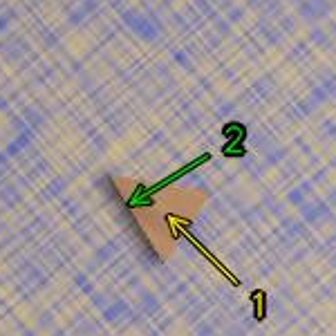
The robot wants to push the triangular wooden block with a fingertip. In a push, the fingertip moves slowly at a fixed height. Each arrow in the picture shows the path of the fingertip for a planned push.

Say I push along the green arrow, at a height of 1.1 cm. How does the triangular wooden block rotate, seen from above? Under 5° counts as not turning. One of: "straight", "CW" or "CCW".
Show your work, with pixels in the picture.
The push goes from (207, 156) to (130, 203).
In the picture, it goes mostly left.
The center of mass is at (160, 211).
The push's line passes above the center of mass.
Pushing left, above the center of mass, turns it counterclockwise.
Answer: CCW
